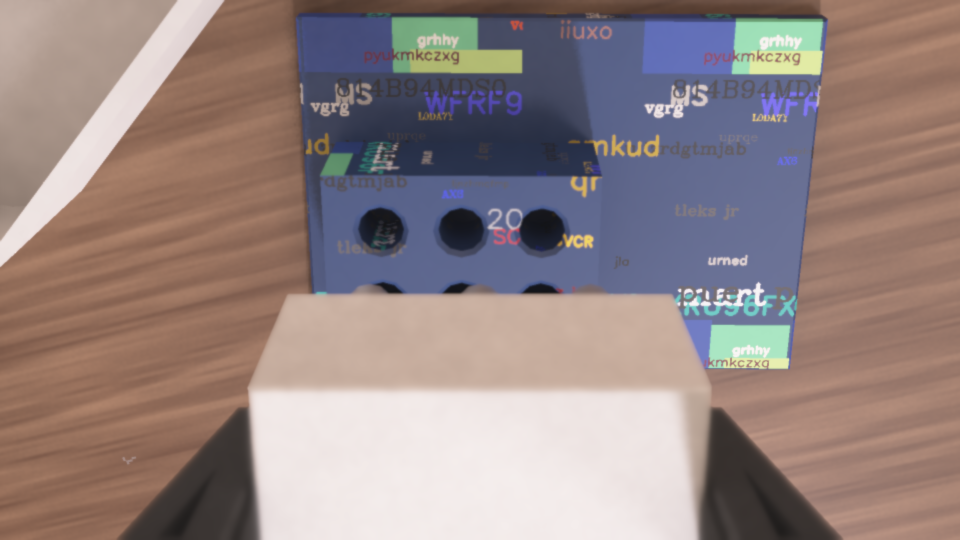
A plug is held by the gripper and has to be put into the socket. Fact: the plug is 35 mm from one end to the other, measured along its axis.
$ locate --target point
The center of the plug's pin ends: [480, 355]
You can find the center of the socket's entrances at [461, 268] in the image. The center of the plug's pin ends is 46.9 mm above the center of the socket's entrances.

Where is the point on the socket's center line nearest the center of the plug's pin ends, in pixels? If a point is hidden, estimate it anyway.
[447, 423]
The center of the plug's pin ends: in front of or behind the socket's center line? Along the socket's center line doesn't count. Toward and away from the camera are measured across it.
in front
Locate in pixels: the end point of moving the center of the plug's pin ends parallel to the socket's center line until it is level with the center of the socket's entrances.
[486, 214]
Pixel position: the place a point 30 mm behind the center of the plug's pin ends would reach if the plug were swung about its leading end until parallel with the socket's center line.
[472, 507]
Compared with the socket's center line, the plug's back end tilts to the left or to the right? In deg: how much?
right, 1.0°
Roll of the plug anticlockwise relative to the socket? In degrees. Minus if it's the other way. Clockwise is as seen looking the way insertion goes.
0.0
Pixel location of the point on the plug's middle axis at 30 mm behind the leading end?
[480, 495]
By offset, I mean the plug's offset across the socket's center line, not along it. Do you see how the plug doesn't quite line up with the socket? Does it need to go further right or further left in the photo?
It needs to go further left.
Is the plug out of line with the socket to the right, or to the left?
right
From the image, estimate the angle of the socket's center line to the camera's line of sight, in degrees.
22.1°
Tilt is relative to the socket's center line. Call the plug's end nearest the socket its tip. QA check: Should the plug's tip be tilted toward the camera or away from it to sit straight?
The tip should be tilted 2.3° toward the camera.
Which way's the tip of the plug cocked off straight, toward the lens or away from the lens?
Away
